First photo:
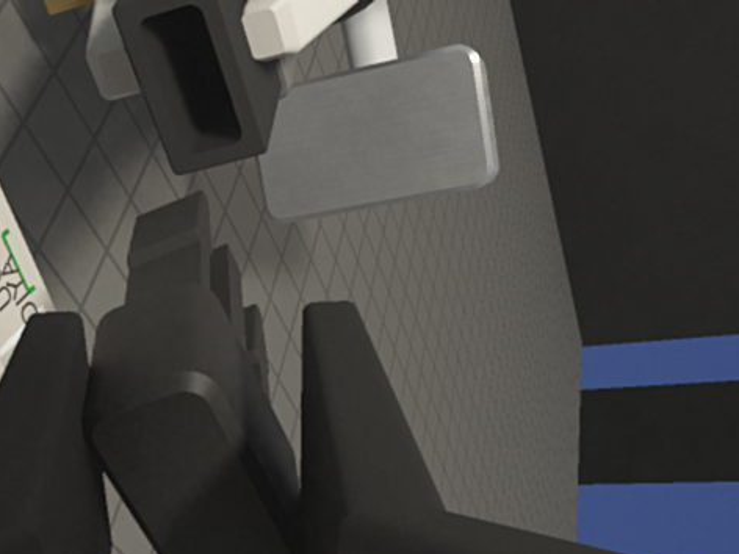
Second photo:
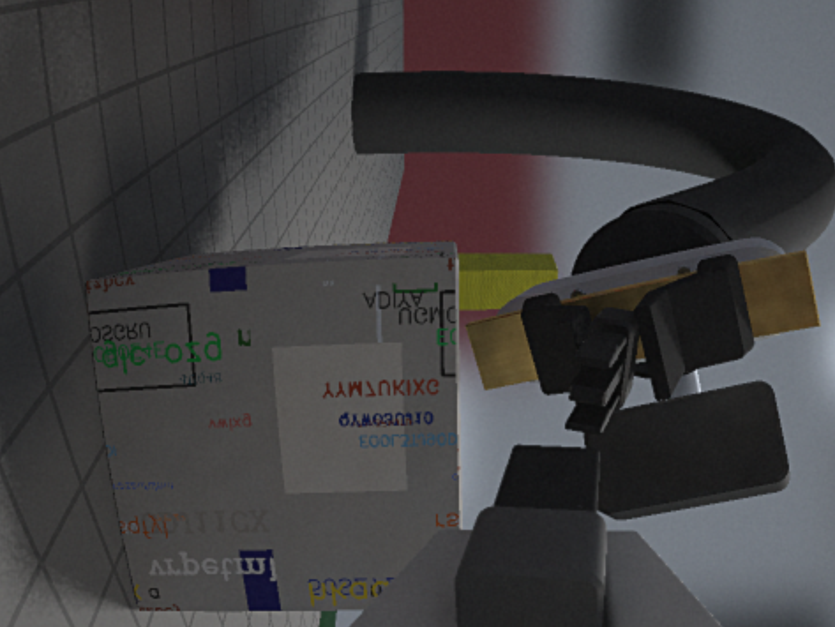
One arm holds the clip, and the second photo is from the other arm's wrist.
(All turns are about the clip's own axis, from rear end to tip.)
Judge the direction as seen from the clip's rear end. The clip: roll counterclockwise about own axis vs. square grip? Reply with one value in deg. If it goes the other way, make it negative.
21.4
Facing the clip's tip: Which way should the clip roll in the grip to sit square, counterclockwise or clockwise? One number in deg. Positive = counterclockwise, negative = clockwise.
21.4
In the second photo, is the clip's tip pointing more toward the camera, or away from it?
toward
